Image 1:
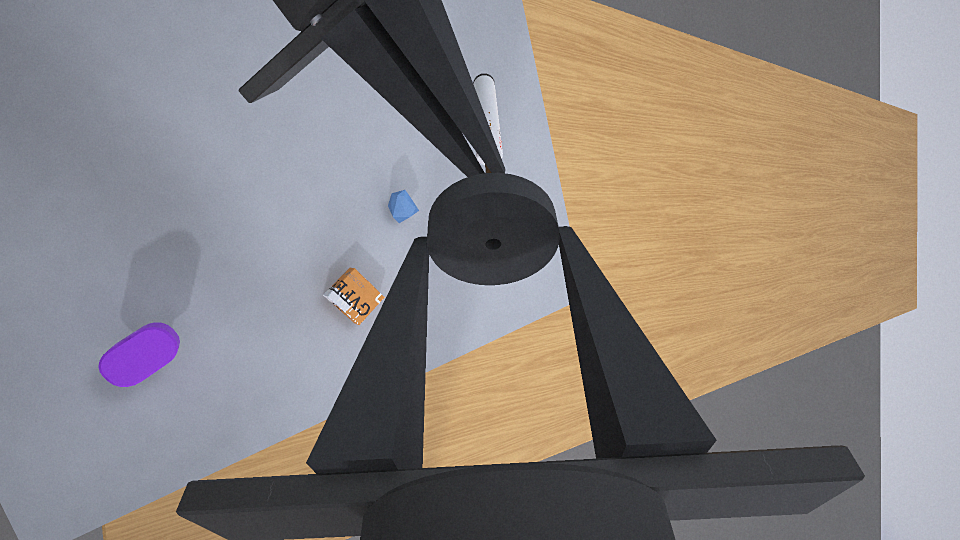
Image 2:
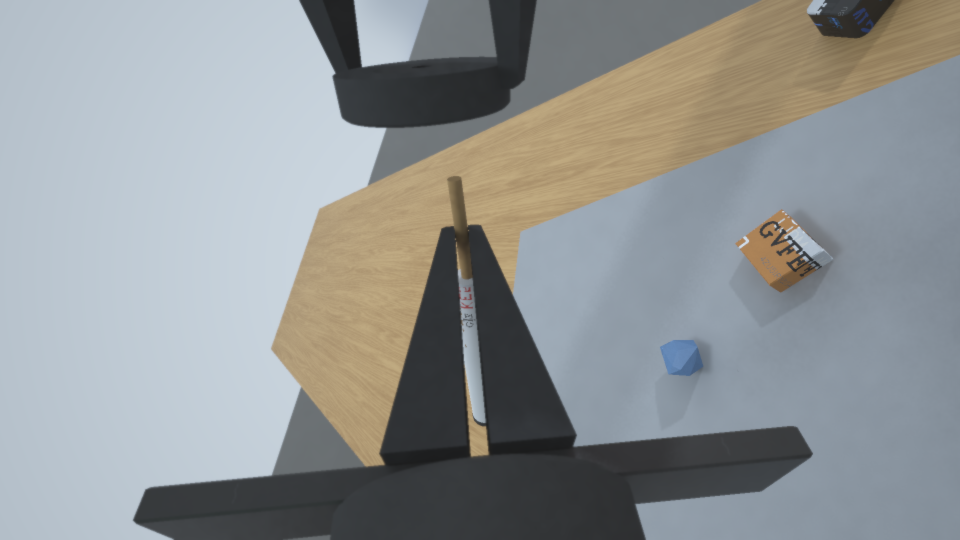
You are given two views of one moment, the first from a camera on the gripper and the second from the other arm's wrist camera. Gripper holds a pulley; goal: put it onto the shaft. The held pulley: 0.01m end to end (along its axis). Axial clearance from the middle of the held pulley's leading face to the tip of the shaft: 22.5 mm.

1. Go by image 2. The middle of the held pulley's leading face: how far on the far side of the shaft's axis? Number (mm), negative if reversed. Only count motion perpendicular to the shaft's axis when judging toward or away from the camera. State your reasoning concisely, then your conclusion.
Image 2: leading end at (427, 109), shaft at (454, 178)
Image 1: leading end at (491, 223), shaft at (493, 204)
Let g be the gap along the axis, d the offset away from image 2's camera, and s the offset to the right in image 2
s ≈ -4.5 mm
In image 2 it looks 17.7 mm out along the axis: 0.93 g + 0.36 d + 0.01 s = 17.7
In image 1 it looks -0.9 mm across the axis (right is positive): 0.53 d - 0.85 s = -0.9
Solving: g = 22.5 mm, d = -8.9 mm
=> -8.9

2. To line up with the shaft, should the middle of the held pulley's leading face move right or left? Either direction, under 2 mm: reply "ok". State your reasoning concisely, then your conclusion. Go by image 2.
Leading end at (427, 109), shaft at (454, 178)
Gap along the axis ≈ 22.5 mm
Pushed straight on, it lands at (440, 192)
Its miss has a component of 15.6 px left
Scale that way ≈ 3.49 px/mm
Offset = 15.6 / 3.49 = 4.5 mm
=> right

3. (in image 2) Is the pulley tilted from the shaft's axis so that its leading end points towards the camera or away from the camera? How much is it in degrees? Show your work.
Leading end at (427, 109)
10 mm back along its center line: (421, 65)
If it were straight, that would be at (420, 65)
The difference has a component of 0.3 px away from the camera
At about 0.62 px/mm, that's 0.3 / 0.62 = 0.5 mm
Its rear end leans asin(0.5 / 10) = 3° that way, so its leading end points towards the camera
=> towards, 3 degrees

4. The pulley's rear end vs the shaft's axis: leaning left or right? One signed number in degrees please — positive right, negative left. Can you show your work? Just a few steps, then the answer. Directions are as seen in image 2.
Leading end at (427, 109)
10 mm back along its center line: (421, 65)
If it were straight, that would be at (420, 65)
The difference has a component of 1.4 px right
At about 4.22 px/mm, that's 1.4 / 4.22 = 0.3 mm
Its rear end leans asin(0.3 / 10) = 2° that way, so its leading end points left
=> 2
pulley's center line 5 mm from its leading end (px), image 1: (492, 233)
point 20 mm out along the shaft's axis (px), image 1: (495, 240)
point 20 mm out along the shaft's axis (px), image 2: (444, 108)
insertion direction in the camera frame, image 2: [0.10, 0.83, 0.55]
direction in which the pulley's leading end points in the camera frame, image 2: [0.07, 0.86, 0.51]
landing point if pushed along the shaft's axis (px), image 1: (489, 183)
